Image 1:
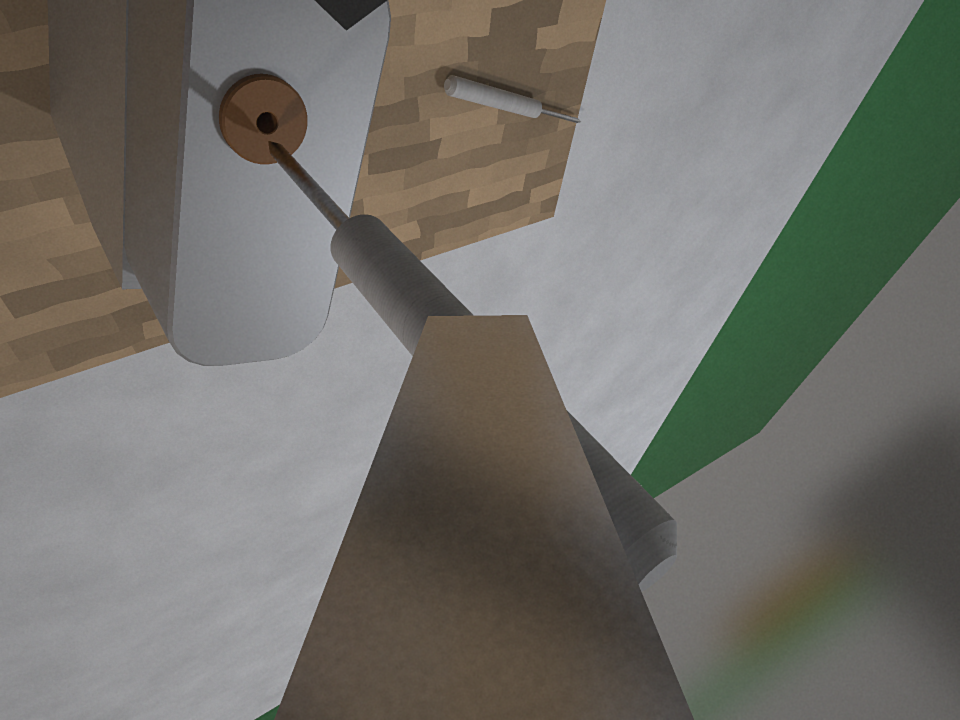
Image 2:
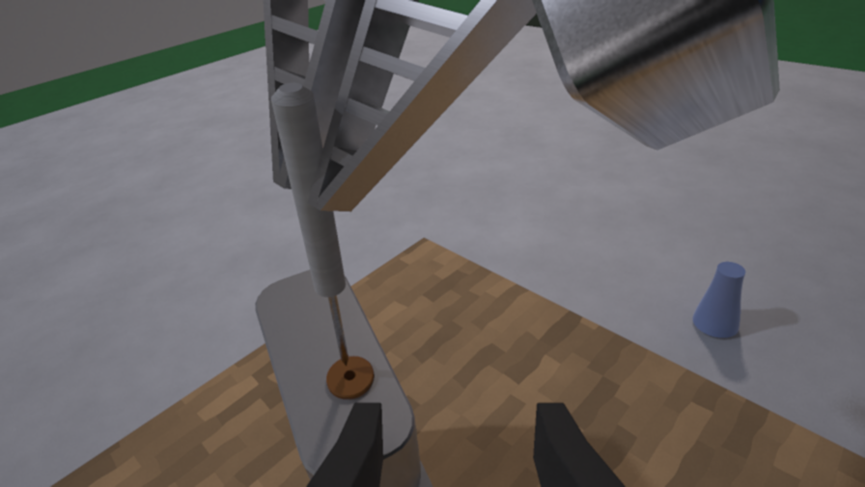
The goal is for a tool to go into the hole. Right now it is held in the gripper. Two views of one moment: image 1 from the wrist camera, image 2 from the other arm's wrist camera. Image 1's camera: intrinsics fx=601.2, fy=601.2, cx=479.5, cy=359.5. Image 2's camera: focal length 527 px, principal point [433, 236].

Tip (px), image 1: [269, 141]
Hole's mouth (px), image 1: [267, 123]
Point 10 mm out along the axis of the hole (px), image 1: [290, 144]
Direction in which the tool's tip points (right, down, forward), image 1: [-0.55, -0.60, 0.59]
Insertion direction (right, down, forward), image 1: [-0.58, -0.58, 0.57]
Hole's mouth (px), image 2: [349, 375]
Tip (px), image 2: [346, 365]
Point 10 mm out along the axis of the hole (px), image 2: [345, 356]
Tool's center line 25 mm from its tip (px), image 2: [335, 314]
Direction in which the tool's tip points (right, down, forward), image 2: [0.01, 0.76, 0.65]
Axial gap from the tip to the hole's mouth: 0.0017 m
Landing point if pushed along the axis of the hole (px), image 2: [346, 368]
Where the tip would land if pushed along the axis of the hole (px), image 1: [265, 138]

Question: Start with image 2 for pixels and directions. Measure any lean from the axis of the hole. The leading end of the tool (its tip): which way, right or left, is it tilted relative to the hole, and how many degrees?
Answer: Left, 2°

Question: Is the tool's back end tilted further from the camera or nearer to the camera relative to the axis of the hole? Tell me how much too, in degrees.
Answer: 1 degree further

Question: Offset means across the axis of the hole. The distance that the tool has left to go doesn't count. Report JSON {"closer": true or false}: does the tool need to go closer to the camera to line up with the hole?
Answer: {"closer": true}

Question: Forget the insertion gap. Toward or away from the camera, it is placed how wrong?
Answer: Too far away from the camera
